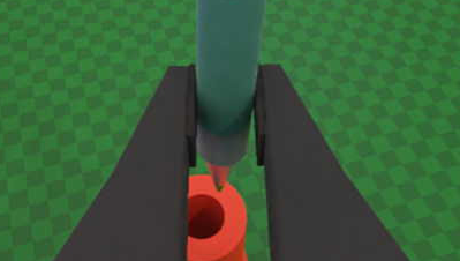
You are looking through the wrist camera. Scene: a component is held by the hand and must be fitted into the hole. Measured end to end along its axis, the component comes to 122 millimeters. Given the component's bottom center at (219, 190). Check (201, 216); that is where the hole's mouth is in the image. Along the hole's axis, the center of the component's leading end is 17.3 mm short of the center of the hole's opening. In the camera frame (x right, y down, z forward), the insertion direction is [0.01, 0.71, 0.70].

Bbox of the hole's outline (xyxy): [178, 194, 224, 239]
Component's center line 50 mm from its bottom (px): (225, 91)
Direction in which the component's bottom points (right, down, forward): [-0.02, 0.69, 0.72]
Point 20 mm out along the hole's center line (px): (200, 184)
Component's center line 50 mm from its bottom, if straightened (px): (220, 86)
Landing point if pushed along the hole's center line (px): (218, 217)
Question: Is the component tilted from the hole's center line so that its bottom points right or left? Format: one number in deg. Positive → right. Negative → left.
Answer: -1.4
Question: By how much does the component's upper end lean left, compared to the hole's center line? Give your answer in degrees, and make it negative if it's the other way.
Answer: -1.4
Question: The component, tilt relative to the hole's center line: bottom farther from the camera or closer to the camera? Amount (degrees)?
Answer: Farther, 1.5°
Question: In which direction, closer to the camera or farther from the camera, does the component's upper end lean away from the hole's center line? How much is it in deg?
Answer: Closer, 1.5°
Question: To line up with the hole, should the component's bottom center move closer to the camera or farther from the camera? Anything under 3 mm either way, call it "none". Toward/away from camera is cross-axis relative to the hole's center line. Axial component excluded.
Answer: none
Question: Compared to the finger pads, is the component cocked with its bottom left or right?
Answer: Left
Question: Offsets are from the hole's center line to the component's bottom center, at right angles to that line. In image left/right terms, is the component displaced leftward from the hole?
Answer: No
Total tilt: 2.1°
